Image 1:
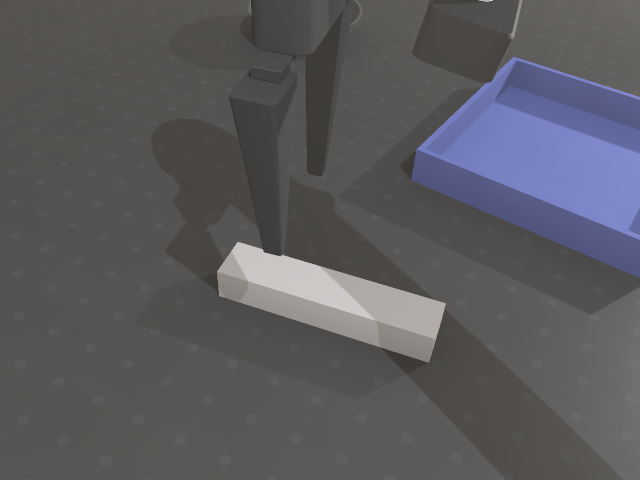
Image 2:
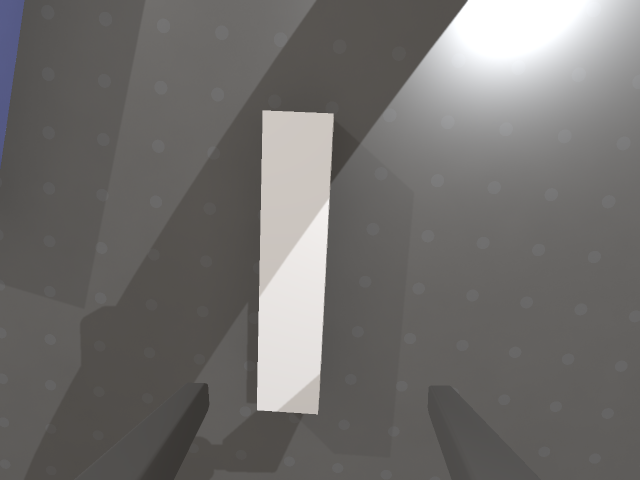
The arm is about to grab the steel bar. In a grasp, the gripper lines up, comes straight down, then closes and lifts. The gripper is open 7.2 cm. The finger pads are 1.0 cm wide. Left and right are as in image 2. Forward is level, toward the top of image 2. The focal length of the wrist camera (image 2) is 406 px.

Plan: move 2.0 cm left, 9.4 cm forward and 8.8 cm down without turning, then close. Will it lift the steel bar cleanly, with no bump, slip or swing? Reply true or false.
false

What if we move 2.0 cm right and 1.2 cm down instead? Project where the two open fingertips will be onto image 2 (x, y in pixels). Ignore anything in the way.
(274, 377) and (477, 379)

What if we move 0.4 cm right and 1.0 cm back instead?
(223, 423) and (440, 426)

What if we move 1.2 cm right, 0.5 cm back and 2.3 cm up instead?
(226, 460) and (491, 466)
